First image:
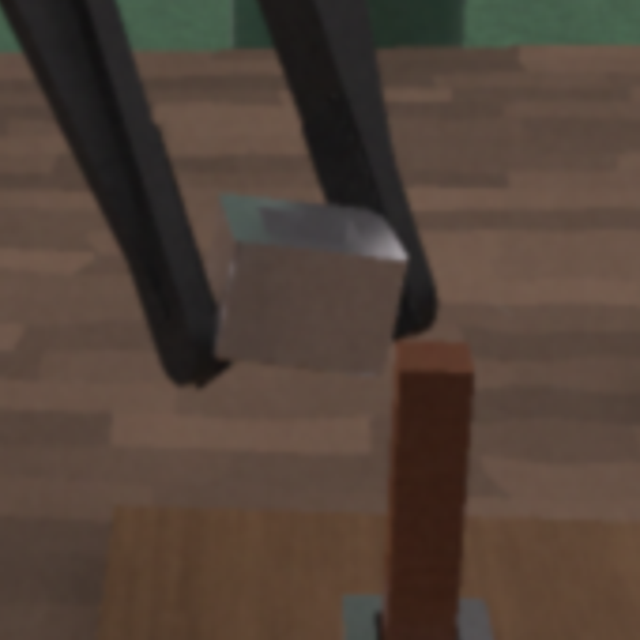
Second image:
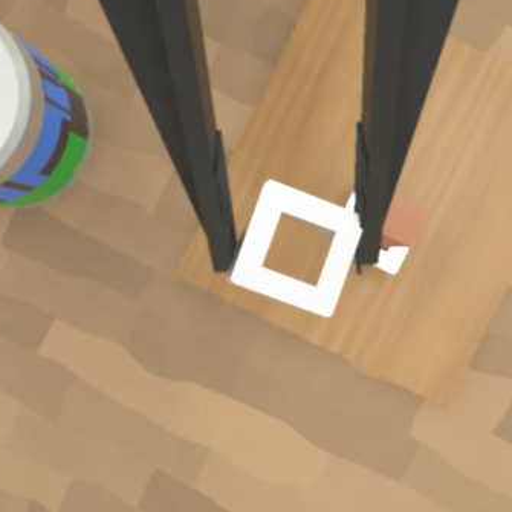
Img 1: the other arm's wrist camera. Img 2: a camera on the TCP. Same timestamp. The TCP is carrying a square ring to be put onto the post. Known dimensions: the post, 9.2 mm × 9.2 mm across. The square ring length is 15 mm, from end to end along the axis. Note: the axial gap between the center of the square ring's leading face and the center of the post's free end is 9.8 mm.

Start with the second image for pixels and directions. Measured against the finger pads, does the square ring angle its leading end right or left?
left
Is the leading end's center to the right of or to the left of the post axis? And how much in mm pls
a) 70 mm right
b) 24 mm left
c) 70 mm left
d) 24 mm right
b
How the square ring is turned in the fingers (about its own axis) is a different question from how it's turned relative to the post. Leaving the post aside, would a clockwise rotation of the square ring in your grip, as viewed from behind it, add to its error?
Yes
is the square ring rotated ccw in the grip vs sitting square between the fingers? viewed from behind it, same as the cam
no
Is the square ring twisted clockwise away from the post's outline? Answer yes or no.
No
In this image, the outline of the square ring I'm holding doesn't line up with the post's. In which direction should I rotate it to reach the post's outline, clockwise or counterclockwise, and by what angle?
Clockwise, 6°.
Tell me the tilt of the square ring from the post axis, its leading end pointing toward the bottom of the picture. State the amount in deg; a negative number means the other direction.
1
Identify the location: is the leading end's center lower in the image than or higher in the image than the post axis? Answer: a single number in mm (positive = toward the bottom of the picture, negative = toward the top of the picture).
7
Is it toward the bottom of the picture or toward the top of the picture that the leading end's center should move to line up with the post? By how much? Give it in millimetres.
up, 7 mm
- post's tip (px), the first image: x=434, y=356
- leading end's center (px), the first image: x=288, y=339
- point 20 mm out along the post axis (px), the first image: x=442, y=211
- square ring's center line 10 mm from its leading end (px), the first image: x=303, y=261
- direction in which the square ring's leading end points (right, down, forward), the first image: [-0.09, 0.93, 0.35]
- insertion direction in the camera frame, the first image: [0.07, 0.91, 0.41]
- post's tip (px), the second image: x=399, y=218
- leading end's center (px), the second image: x=286, y=250
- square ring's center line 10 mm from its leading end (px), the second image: x=294, y=249
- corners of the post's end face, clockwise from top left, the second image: x=390, y=190, x=428, y=208, x=409, y=247, x=371, y=228
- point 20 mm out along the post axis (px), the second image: x=414, y=214
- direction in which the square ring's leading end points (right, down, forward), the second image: [-0.13, 0.00, 0.99]
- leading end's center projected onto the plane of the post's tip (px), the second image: x=287, y=250
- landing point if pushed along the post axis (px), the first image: x=286, y=411
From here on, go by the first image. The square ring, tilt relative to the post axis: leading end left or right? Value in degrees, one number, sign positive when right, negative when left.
-8
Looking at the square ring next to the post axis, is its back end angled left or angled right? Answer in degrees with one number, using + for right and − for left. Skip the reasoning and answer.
8
